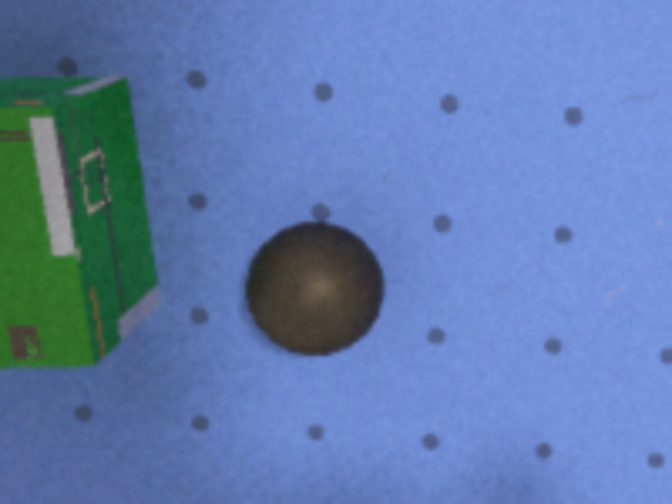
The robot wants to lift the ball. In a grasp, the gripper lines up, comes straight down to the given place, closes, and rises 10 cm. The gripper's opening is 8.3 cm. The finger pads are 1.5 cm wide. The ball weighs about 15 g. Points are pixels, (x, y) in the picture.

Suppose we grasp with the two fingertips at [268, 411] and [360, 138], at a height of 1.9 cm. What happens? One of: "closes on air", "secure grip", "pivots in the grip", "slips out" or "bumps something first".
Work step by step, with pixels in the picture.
Way in: clear.
The fingers overlap it by 1.7 cm from their tips.
Width at the pads: 3.6 cm
Once gripped, the pads press on it about 5° from head-on.
Weight: about 15 g
Center of mass: [316, 288], 0.1 cm horizontally from the middle of where it's gripped
The pads can hold that.
Answer: secure grip
